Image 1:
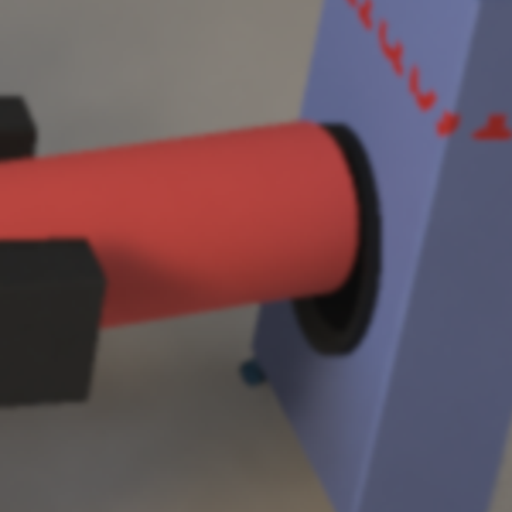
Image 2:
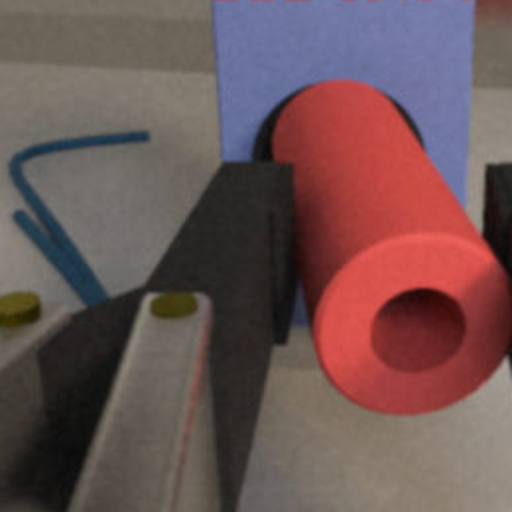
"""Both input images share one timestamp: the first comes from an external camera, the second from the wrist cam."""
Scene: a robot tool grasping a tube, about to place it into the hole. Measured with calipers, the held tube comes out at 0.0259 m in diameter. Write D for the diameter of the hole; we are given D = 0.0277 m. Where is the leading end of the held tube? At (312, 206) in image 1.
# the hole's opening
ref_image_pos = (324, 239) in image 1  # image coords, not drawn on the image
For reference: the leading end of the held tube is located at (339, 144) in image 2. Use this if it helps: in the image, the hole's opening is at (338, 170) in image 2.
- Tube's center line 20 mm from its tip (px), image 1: (194, 224)
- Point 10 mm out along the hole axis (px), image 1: (262, 240)
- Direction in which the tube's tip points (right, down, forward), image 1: [0.91, -0.13, 0.40]
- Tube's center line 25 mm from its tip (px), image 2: (359, 192)
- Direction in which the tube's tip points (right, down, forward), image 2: [-0.17, -0.39, 0.91]
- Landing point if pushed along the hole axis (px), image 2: (340, 140)
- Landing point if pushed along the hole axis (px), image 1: (333, 205)
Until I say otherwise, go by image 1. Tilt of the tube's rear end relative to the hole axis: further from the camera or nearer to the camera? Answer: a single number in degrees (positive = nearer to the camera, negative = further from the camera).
8
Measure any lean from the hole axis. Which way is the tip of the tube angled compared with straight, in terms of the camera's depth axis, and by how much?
Away from the camera, 8°
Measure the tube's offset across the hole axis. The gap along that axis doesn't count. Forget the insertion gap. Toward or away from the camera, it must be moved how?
Away from the camera
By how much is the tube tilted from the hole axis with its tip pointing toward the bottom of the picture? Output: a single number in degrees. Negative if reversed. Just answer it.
-7
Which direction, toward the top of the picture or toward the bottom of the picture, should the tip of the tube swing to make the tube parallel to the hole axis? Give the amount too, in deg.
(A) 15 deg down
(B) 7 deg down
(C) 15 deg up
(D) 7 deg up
B
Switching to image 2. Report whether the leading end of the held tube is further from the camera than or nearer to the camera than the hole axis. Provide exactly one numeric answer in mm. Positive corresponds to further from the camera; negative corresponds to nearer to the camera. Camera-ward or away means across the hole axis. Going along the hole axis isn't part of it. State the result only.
-6.2
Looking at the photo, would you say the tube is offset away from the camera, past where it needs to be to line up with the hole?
No
